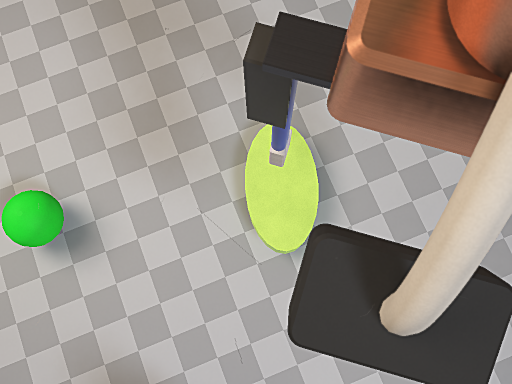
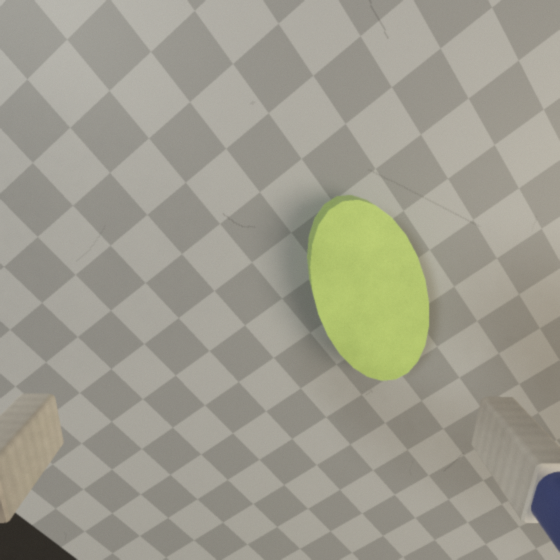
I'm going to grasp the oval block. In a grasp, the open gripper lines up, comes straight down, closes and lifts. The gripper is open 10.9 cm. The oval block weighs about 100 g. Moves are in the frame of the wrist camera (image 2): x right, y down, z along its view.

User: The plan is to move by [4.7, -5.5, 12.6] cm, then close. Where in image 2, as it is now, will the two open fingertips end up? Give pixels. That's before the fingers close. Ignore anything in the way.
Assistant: [261, 247] and [449, 250]

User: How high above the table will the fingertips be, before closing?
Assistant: 0.7 cm

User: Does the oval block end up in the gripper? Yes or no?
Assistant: Yes

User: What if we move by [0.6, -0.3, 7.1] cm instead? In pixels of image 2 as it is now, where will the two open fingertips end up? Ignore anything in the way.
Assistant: [161, 355] and [409, 357]
